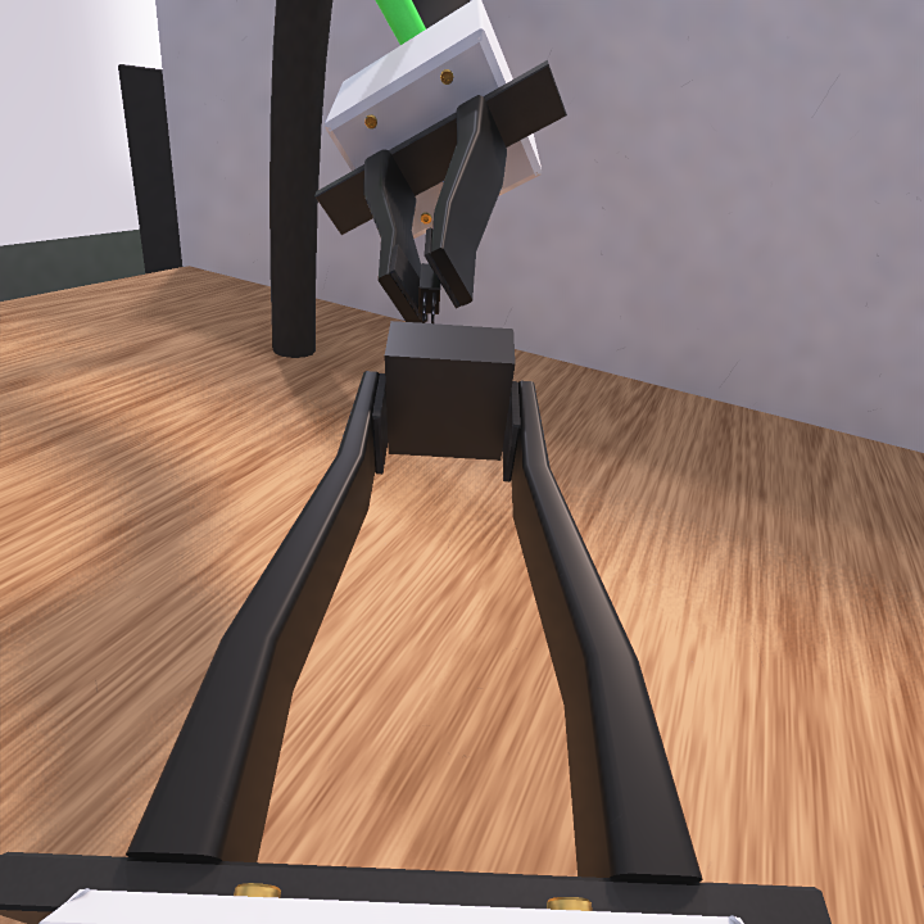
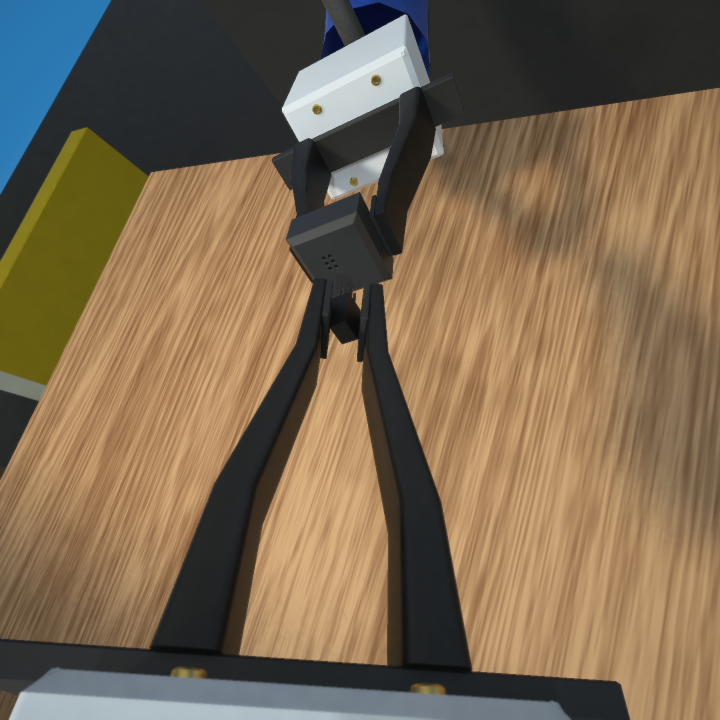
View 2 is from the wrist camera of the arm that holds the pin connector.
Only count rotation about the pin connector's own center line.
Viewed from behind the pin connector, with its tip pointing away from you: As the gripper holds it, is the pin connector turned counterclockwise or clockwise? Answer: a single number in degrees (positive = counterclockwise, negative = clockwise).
32

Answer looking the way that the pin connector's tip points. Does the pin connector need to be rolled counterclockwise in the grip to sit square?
no

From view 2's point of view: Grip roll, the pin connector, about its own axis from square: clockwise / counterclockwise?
counterclockwise

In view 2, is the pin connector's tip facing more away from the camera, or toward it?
away
